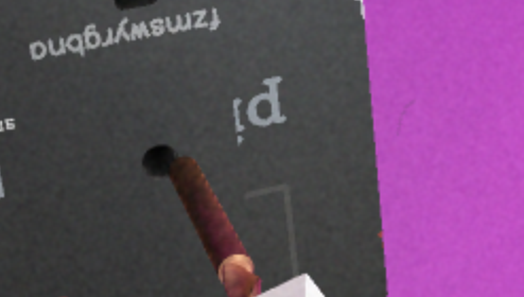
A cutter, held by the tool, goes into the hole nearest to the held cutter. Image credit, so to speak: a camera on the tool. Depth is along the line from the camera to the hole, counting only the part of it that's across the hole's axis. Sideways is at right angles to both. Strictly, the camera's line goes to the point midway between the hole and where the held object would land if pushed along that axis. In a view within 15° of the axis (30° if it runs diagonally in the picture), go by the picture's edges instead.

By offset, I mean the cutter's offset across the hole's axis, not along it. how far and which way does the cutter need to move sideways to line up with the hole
2.0 mm left
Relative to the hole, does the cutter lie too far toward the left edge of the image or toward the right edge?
It lies too far toward the right edge.
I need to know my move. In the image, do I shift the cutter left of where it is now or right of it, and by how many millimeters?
Left of it, 2.0 mm
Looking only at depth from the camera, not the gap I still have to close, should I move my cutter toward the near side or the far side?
Toward the far side.
